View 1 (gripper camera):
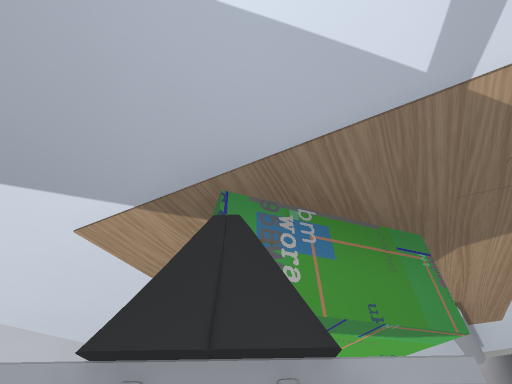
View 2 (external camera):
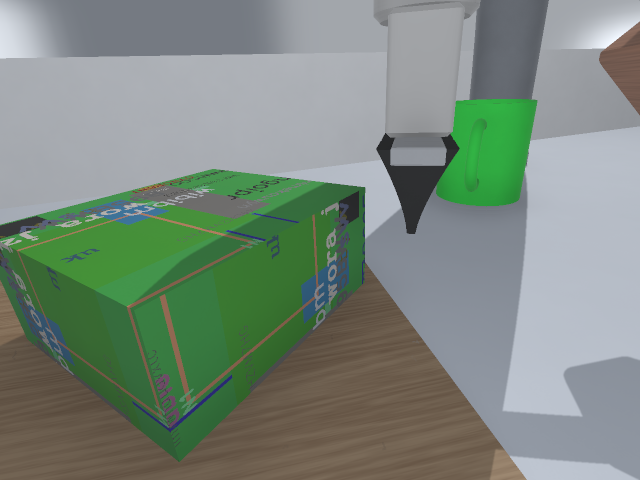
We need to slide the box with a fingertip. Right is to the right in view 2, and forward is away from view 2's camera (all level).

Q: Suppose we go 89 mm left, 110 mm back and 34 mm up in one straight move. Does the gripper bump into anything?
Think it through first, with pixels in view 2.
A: Path of the gripper's tip: (411, 231) to (131, 292)
Height above the table: 38 mm to 72 mm
Nothing is in the way.
Answer: No
